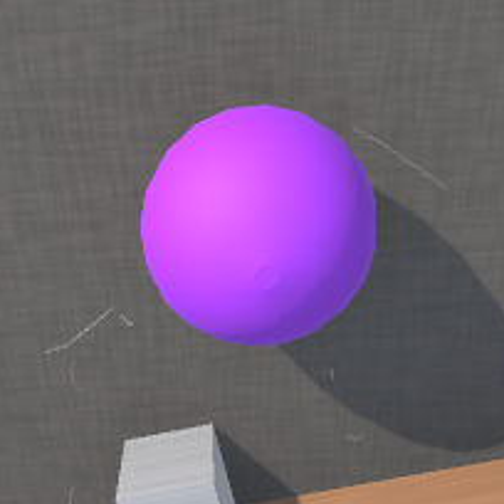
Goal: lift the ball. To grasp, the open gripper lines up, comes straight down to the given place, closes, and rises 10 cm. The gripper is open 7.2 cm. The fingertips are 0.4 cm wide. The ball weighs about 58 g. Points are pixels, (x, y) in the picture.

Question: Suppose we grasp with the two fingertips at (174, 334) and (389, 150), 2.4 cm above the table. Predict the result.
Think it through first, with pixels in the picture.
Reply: Way in: clear.
The fingers overlap it by 3.2 cm from their tips.
Width at the pads: 5.5 cm
Once gripped, the pads press on it about 20° from head-on.
Weight: about 58 g
Center of mass: (258, 230), 0.8 cm horizontally from the middle of where it's gripped
The pads can hold that.
Answer: It's held firmly, and lifts cleanly.
